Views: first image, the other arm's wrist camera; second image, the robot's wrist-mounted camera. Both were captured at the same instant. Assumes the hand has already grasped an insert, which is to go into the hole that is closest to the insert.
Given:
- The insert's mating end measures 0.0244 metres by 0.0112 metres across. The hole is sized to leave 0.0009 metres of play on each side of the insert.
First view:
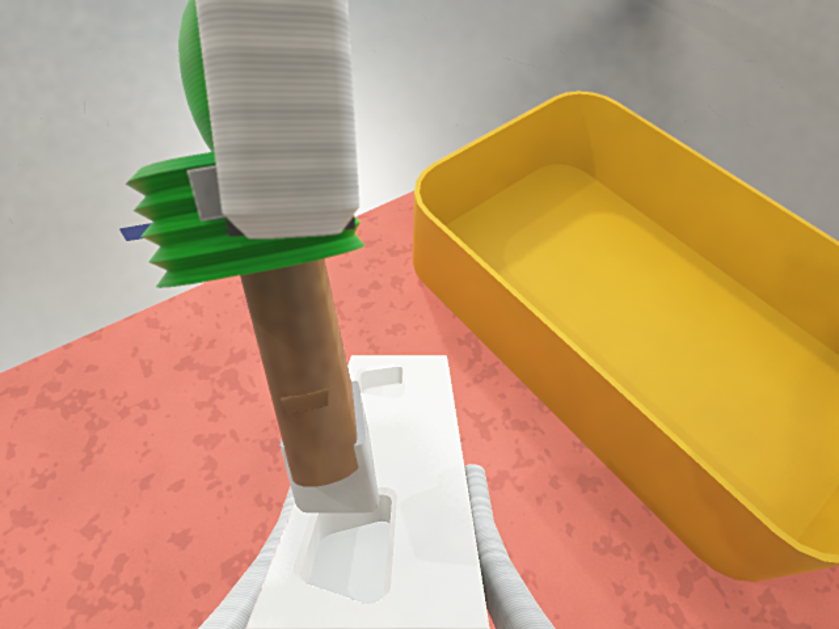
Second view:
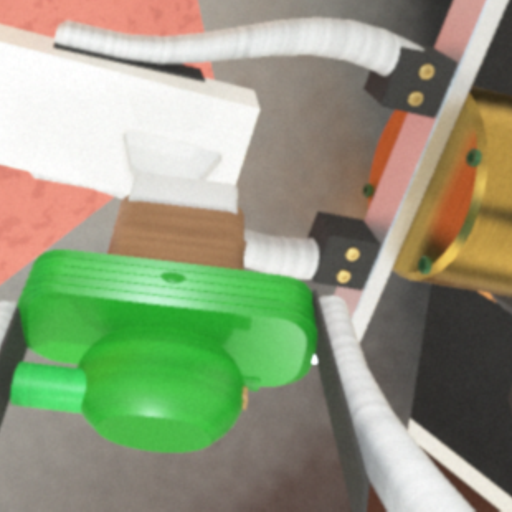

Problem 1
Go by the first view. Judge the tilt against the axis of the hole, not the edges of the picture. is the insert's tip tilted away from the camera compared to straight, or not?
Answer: no
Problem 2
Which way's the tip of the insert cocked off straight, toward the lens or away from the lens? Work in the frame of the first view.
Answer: Toward
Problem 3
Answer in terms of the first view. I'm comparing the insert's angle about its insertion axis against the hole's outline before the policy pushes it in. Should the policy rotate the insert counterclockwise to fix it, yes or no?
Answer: No.
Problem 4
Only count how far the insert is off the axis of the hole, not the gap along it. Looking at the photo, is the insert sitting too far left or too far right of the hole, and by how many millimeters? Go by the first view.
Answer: Too far left, 1 mm
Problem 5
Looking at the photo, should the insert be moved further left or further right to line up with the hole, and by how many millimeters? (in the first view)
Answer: Further right, 1 mm
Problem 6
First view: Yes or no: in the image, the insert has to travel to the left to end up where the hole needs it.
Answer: No
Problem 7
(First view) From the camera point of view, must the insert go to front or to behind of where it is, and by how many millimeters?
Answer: To behind, 4 mm
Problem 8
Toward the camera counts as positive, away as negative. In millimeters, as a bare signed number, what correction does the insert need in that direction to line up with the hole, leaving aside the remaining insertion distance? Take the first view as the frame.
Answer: -4
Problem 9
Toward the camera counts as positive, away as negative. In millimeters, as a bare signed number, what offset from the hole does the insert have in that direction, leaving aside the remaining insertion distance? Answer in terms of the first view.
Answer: 4
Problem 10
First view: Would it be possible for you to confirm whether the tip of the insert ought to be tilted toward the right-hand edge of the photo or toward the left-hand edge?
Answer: It ought to be tilted toward the left-hand edge.
